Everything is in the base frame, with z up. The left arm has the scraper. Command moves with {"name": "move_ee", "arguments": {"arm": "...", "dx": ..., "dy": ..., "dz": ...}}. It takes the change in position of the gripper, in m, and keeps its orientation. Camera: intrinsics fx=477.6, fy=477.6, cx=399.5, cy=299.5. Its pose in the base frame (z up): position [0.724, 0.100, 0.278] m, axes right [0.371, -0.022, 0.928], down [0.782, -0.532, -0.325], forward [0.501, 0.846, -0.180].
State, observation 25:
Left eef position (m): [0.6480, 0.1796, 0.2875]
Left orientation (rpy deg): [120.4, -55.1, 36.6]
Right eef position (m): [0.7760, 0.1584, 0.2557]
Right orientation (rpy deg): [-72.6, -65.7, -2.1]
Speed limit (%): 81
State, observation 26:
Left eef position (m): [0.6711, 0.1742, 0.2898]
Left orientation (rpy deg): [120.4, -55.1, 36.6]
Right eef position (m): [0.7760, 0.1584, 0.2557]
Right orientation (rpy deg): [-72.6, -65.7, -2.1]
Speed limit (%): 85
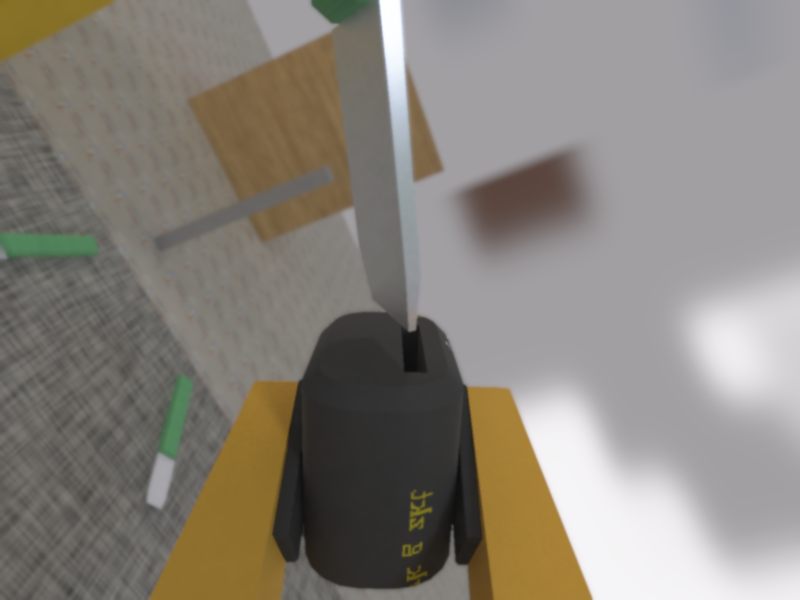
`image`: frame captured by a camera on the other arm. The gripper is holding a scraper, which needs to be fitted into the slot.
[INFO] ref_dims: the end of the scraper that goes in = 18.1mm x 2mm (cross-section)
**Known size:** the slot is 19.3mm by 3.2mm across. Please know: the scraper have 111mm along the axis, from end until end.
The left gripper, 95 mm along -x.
{"name": "move_ee", "arguments": {"arm": "left", "dx": -0.0950, "dy": 0.0000, "dz": 0.0000}}
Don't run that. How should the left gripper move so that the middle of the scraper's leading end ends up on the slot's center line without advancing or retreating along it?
{"name": "move_ee", "arguments": {"arm": "left", "dx": 0.0020, "dy": 0.0024, "dz": 0.0028}}
